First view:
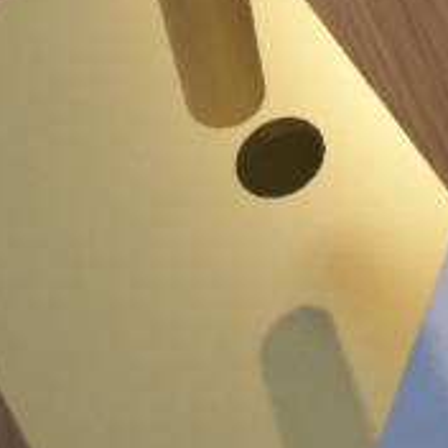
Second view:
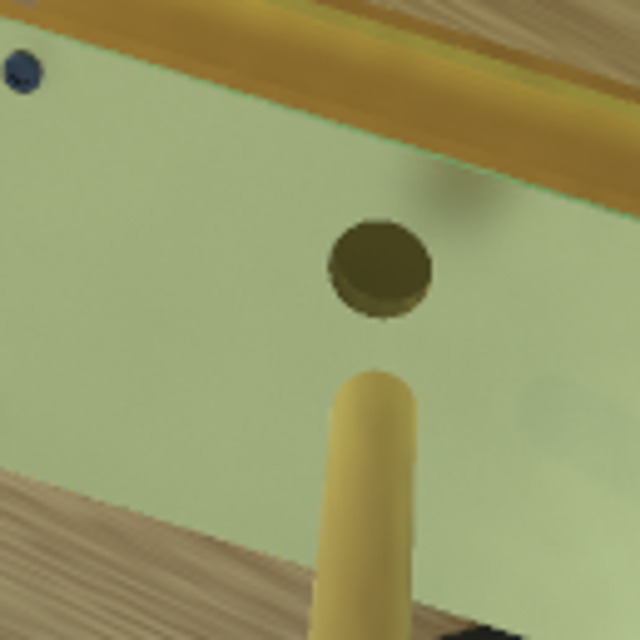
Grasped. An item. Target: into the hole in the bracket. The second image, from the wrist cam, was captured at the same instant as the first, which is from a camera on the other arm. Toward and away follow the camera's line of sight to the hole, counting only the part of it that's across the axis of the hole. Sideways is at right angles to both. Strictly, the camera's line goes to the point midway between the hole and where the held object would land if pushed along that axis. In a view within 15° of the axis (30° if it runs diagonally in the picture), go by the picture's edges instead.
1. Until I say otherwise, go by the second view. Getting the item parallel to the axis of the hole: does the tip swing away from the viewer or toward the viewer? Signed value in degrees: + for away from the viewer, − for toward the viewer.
-10
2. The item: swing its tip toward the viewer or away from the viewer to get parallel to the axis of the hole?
Toward
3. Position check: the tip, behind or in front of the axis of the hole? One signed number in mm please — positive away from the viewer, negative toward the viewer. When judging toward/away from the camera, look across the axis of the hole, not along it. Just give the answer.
1.1
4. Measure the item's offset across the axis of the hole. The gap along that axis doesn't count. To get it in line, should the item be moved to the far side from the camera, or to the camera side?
To the camera side, 1.1 mm.
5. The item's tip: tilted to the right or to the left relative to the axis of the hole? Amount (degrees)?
6 degrees left
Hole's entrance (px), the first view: [280, 156]
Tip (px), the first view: [225, 94]
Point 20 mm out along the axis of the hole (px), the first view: [238, 93]
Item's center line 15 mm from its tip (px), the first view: [213, 36]
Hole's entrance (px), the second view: [380, 270]
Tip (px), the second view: [374, 412]
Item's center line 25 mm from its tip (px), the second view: [368, 502]
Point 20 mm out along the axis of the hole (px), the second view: [349, 348]
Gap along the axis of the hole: 29.3 mm
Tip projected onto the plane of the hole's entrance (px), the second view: [417, 293]
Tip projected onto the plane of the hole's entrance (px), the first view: [289, 188]
